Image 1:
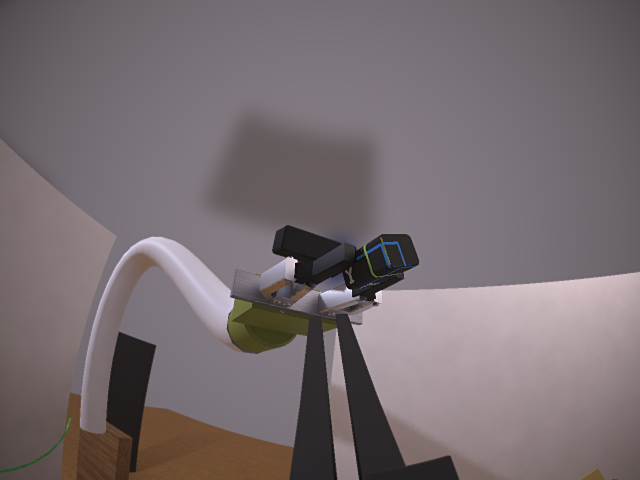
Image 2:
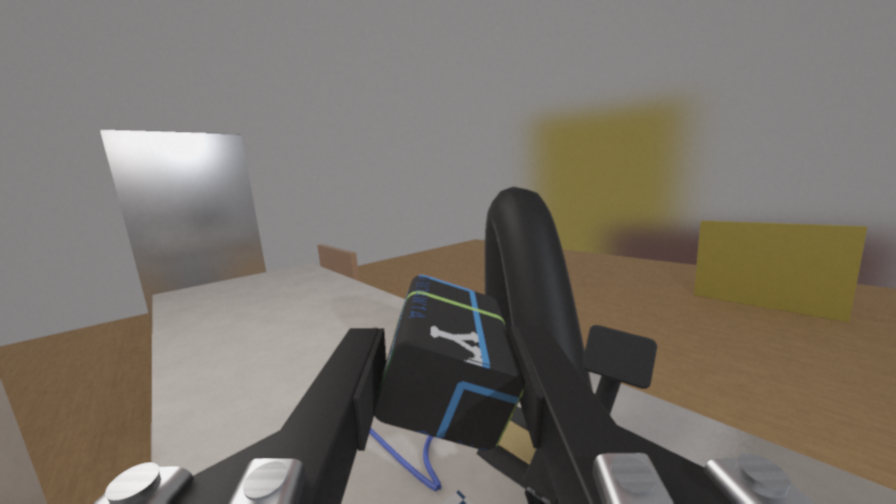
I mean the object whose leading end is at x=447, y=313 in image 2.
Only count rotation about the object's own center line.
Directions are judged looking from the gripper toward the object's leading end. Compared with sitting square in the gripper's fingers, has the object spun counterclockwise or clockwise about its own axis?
clockwise

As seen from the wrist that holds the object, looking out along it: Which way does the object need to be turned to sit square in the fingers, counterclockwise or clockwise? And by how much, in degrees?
counterclockwise, 19.8°

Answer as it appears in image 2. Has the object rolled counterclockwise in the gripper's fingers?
no

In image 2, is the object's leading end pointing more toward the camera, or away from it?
away
